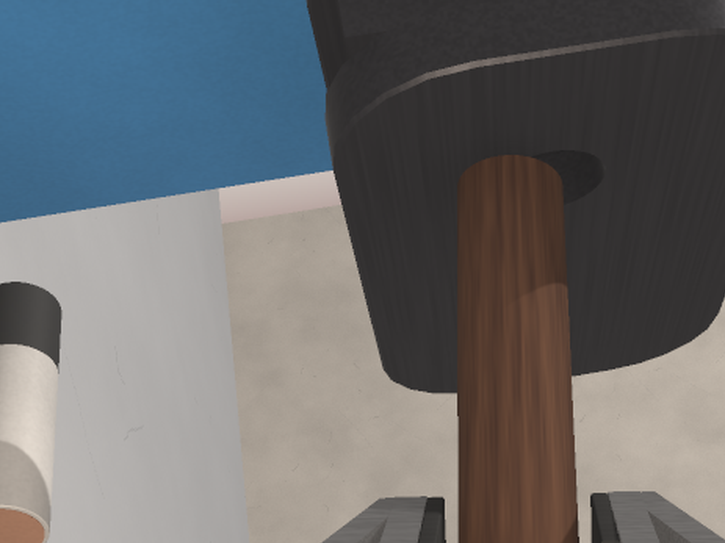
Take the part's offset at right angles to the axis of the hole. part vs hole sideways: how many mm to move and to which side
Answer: 4 mm, right

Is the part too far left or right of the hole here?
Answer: left

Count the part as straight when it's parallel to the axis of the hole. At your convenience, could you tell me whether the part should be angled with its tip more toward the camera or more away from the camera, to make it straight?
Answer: Toward

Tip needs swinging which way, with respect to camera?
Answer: Toward the camera.

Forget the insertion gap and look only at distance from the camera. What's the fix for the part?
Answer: Move it away from the camera.

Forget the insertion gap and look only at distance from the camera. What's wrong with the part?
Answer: Too close to the camera.

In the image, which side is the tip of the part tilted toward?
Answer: Right
